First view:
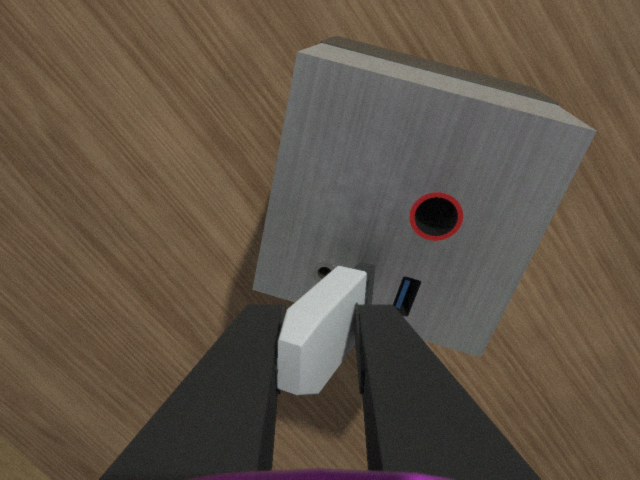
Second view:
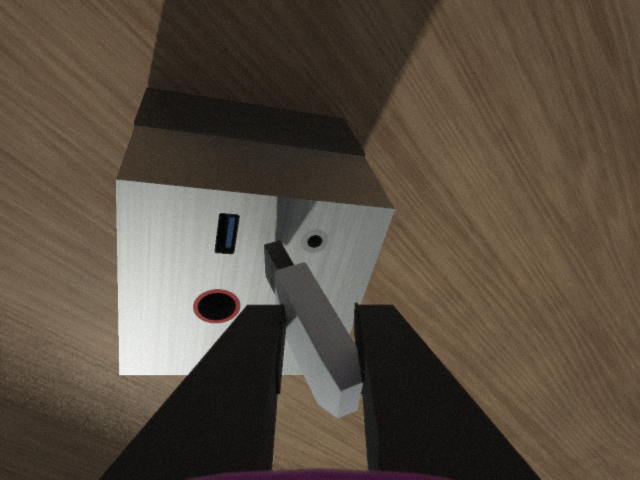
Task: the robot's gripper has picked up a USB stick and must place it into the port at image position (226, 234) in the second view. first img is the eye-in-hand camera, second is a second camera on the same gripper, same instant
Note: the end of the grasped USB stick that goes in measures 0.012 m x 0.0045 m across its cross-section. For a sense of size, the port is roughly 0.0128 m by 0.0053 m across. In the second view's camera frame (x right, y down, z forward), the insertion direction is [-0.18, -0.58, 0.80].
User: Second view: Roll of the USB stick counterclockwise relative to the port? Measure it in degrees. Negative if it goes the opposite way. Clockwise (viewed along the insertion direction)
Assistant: 12
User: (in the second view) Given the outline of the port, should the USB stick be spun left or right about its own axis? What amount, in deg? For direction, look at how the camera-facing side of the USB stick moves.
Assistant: right, 12°
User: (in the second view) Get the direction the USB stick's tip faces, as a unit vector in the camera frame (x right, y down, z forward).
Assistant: [-0.42, -0.63, 0.66]
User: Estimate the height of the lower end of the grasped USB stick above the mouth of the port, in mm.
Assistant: 4.6 mm
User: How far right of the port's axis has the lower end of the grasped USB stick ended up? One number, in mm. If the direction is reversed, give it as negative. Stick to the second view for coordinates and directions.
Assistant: 11.1
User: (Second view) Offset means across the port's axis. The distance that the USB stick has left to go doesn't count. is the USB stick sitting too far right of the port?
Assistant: yes
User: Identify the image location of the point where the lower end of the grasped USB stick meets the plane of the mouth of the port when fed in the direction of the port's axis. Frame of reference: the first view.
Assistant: x=367, y=275
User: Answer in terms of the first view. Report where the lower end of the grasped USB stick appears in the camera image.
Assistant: x=366, y=283
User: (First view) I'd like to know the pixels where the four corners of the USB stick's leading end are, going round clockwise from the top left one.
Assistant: x=359, y=261, x=375, y=264, x=372, y=305, x=356, y=301
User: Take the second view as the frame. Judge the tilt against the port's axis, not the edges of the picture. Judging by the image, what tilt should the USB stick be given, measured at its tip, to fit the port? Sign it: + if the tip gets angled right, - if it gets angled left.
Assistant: 15°
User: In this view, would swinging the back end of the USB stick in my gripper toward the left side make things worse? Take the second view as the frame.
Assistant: No
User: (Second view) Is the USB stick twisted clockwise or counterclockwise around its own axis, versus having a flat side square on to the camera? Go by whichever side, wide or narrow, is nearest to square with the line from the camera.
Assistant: clockwise
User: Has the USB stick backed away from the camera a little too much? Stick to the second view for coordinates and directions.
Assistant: Yes
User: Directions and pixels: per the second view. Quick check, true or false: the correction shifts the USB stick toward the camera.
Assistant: True
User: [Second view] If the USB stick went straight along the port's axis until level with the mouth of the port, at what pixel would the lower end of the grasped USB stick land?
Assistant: x=270, y=248
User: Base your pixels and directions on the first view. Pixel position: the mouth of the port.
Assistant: x=405, y=296
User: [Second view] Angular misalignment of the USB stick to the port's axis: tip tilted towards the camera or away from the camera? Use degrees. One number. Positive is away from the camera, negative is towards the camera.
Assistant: -7
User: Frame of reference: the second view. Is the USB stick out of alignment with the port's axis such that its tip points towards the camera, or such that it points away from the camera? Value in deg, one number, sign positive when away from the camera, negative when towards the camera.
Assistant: -7
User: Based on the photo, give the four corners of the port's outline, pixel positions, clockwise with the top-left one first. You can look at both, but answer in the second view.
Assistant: x=219, y=212, x=240, y=214, x=234, y=254, x=214, y=253
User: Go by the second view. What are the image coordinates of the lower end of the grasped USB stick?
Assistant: x=272, y=258
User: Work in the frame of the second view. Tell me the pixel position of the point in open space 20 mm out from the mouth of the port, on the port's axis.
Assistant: x=228, y=284
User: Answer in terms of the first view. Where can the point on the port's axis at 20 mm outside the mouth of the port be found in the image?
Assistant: x=404, y=341
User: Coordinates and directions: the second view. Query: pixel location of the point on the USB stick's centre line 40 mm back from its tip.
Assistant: x=340, y=384
